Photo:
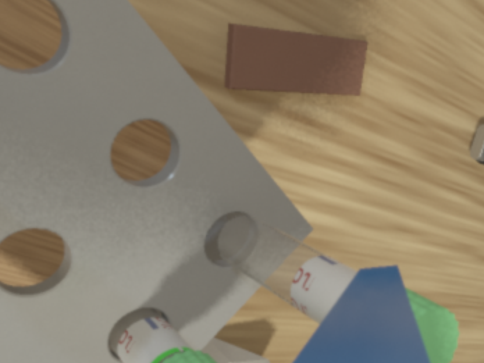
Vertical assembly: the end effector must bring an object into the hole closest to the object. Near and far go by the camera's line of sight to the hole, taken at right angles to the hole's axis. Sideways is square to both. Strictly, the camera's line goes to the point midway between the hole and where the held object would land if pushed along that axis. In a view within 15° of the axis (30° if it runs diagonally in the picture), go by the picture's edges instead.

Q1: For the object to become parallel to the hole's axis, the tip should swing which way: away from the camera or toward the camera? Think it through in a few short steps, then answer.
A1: Tip at (240, 239)
50 mm back along its center line: (370, 316)
If it were straight, that would be at (369, 332)
The difference has a component of 8.3 px toward the camera
At about 3.24 px/mm, that's 8.3 / 3.24 = 2.6 mm
Its rear end leans asin(2.6 / 50) = 3° that way, so its tip points away from the camera
Answer: Toward
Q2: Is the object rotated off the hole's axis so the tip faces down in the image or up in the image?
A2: Down
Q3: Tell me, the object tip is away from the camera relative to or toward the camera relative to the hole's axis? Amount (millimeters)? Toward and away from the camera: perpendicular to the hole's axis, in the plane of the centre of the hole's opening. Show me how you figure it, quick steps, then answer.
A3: Tip at (240, 239), hole at (233, 240)
Gap along the axis ≈ 3.7 mm
Pushed straight in, it lands at (232, 233)
Its miss has a component of 4.4 px toward the camera
Scale that way ≈ 3.31 px/mm
Offset = 4.4 / 3.31 = 1.3 mm
Answer: Toward, 1.3 mm
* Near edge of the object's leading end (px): (223, 226)
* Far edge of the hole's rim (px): (251, 254)
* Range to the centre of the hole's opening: 16.4 cm
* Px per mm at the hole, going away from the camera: 3.3
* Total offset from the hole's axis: 1.9 mm
